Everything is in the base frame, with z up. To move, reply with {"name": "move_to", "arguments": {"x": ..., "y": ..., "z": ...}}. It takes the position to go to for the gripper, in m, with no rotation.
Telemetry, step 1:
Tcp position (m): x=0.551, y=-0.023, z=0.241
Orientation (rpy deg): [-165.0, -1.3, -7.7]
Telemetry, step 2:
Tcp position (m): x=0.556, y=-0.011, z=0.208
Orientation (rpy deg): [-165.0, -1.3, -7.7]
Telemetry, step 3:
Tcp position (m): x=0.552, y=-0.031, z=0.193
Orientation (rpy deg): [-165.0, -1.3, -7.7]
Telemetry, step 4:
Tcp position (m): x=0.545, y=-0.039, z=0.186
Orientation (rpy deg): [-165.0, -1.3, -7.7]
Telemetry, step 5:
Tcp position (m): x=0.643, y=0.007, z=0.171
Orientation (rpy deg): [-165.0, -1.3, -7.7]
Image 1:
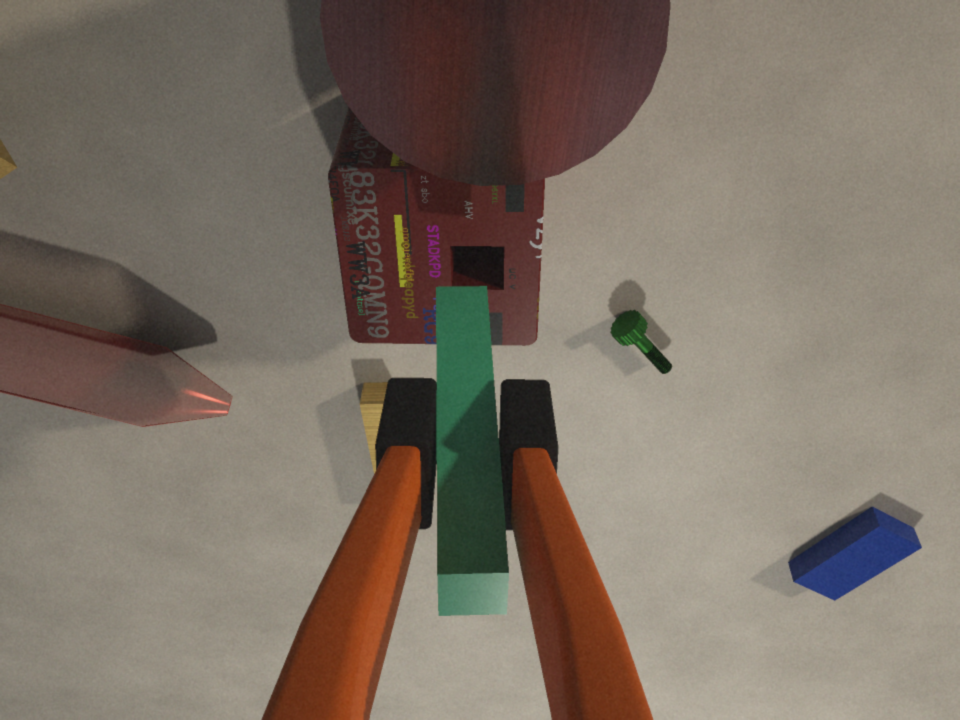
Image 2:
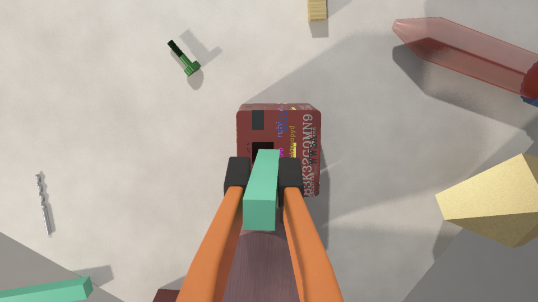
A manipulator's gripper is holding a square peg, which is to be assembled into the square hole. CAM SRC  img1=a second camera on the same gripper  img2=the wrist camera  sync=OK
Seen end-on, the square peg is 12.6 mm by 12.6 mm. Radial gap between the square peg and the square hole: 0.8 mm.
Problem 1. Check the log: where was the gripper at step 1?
x=0.551, y=-0.023, z=0.241
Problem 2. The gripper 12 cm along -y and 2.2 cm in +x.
{"name": "move_to", "arguments": {"x": 0.665, "y": -0.113, "z": 0.171}}
